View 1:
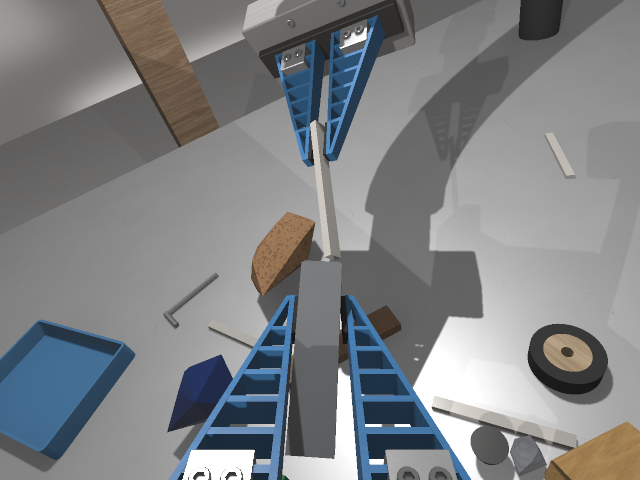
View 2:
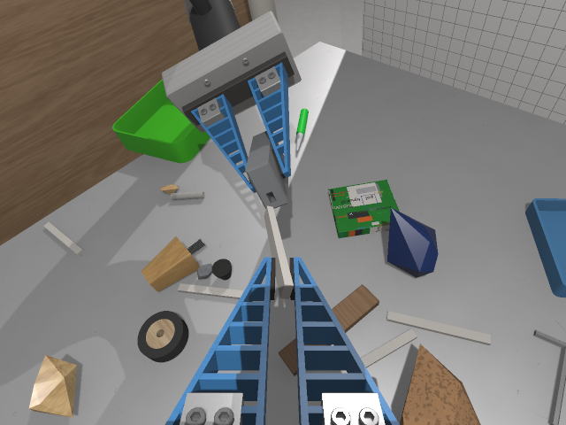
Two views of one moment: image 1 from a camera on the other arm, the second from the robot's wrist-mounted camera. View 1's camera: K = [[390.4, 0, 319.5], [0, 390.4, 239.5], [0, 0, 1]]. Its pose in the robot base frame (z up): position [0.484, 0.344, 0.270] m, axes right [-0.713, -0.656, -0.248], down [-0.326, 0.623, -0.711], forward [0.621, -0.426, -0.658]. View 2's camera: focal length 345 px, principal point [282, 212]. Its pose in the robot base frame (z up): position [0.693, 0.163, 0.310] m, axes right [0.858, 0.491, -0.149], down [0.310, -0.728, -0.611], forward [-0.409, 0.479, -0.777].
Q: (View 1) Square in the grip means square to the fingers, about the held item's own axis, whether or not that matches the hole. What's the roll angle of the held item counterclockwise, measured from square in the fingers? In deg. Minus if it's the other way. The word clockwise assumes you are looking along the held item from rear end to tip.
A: -15
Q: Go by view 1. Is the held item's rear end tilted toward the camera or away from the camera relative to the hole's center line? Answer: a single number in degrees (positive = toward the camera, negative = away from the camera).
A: 1
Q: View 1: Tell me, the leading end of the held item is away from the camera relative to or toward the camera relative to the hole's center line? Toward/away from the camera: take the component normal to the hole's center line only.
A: Away
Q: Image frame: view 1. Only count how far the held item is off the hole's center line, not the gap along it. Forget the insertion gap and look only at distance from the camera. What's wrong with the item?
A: Too far from the camera.
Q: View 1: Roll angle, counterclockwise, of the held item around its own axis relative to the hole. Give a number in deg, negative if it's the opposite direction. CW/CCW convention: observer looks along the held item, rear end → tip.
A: -39
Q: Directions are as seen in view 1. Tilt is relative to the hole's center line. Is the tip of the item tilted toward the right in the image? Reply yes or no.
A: yes
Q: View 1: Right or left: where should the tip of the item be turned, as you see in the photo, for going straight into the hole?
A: left
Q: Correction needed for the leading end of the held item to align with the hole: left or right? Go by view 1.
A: Left
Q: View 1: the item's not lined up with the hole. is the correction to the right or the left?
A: to the left
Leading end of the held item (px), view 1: [332, 257]
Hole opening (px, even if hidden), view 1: [325, 279]
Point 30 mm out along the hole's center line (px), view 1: [328, 221]
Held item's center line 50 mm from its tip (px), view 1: [322, 170]
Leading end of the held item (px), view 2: [268, 211]
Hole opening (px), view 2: [271, 197]
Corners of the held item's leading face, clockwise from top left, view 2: [266, 205], [273, 207], [270, 217], [263, 216]
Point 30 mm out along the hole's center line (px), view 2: [269, 221]
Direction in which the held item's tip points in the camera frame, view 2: [-0.14, -0.43, 0.89]
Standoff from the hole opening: 12.1 mm
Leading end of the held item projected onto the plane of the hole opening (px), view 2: [269, 202]
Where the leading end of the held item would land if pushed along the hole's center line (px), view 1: [331, 281]
